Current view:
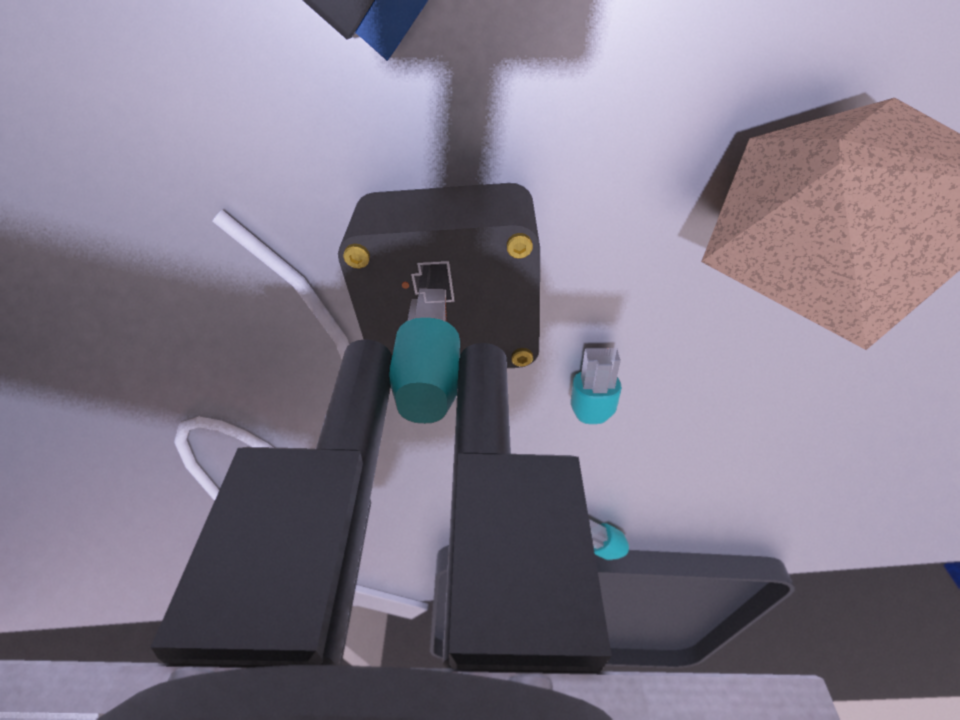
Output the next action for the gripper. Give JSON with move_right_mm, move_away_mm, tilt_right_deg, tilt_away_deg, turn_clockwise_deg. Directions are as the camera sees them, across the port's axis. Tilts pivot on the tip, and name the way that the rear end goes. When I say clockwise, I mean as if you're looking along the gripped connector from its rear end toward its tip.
{"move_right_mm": 0.1, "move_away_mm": 0.3, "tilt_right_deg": 0, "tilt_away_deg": 0, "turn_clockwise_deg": -6}
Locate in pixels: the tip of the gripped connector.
(433, 306)
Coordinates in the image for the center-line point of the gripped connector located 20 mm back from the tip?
(426, 360)
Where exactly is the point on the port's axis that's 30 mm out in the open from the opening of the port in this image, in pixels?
(427, 358)
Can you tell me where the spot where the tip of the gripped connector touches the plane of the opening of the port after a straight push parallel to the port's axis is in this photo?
(436, 282)
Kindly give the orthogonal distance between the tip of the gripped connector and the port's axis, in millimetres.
0
